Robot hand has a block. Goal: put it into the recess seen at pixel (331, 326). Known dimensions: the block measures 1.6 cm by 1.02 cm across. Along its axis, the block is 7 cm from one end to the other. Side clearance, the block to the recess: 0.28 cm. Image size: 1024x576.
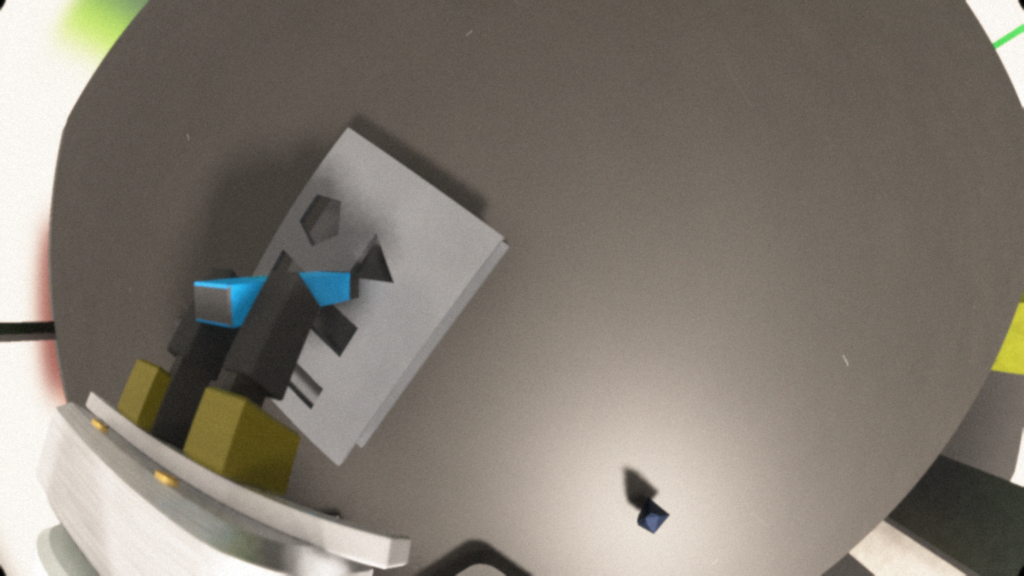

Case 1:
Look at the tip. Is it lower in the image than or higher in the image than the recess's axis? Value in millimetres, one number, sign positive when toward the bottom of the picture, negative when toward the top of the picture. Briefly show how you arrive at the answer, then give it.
Tip at [343, 283], recess at [331, 326]
Gap along the axis ≈ 2.0 mm
Pushed straight in, it lands at [345, 284]
Its miss has a component of 42.2 px toward the top of the picture
Scale that way ≈ 2.41 px/mm
Offset = 42.2 / 2.41 = 17.5 mm
Final answer: -17.5
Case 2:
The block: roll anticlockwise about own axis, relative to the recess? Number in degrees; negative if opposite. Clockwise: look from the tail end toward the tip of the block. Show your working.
Across its tip, its midline runs from [343, 294] to [343, 273]
Matched to the recess, that would run from [338, 292] to [348, 275]
So it's rolled about 34° anticlockwise
Final answer: 34
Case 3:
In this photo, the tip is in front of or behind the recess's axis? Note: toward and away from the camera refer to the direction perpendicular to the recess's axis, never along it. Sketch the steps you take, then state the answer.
Tip at [343, 283], recess at [331, 326]
Gap along the axis ≈ 2.0 mm
Pushed straight in, it lands at [345, 284]
Its miss has a component of 15.4 px toward the viewer
Scale that way ≈ 1.96 px/mm
Offset = 15.4 / 1.96 = 7.9 mm
Final answer: in front
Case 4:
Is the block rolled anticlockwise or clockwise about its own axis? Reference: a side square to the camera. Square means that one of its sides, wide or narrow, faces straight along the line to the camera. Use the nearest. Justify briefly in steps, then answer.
Across its tip, its midline runs from [343, 294] to [343, 273]
Square to the camera, that would run from [344, 294] to [341, 273]
So it's rolled about 10° clockwise
Final answer: clockwise
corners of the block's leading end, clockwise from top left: [328, 272], [358, 274], [358, 295], [328, 293]
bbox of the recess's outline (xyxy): [306, 295, 358, 357]
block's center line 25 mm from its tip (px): [307, 289]
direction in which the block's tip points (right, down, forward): [0.07, -0.08, 0.99]
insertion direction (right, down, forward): [0.08, 0.03, 1.00]
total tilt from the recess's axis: 7 degrees
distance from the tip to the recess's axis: 19.2 mm
